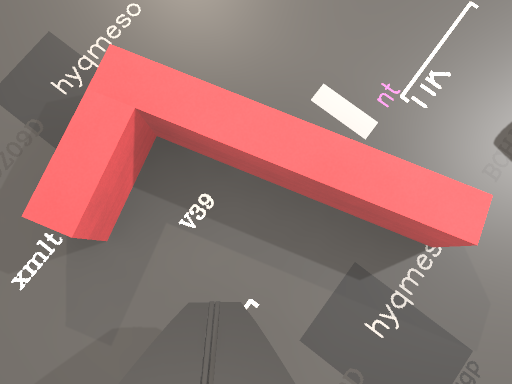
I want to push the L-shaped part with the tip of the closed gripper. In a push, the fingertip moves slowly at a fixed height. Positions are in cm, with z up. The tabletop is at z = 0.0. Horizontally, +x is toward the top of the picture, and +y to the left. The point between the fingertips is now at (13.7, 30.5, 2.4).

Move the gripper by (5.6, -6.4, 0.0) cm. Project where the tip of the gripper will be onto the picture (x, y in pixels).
(414, 130)

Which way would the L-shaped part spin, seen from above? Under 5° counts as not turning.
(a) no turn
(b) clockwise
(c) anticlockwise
c

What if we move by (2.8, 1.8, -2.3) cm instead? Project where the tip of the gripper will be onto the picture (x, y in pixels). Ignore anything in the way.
(174, 222)

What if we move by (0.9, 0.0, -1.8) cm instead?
(220, 275)

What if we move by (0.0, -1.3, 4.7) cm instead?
(265, 344)
